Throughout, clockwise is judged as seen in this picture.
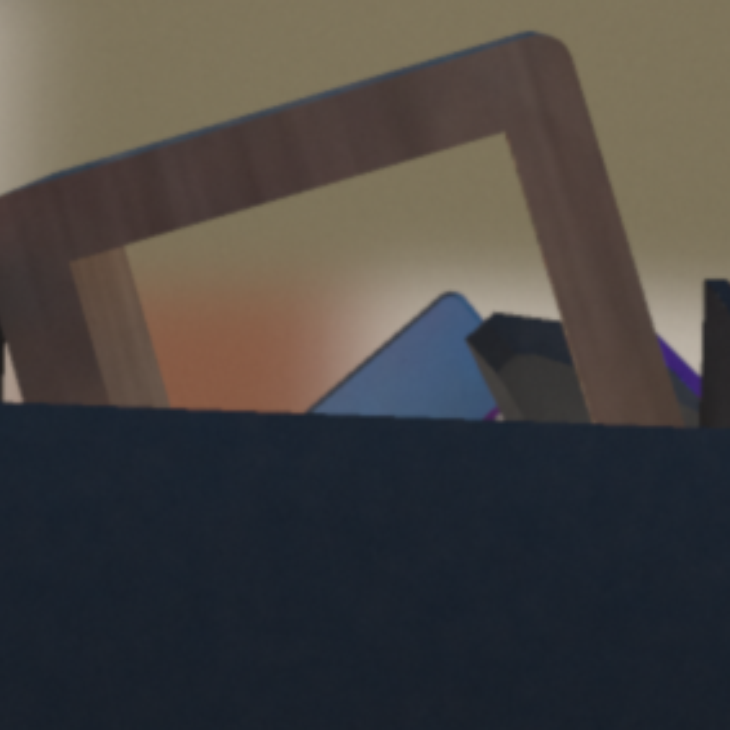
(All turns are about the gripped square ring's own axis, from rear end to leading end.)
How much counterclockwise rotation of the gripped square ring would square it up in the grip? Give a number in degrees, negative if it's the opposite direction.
-18
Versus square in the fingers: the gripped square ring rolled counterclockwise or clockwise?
Counterclockwise
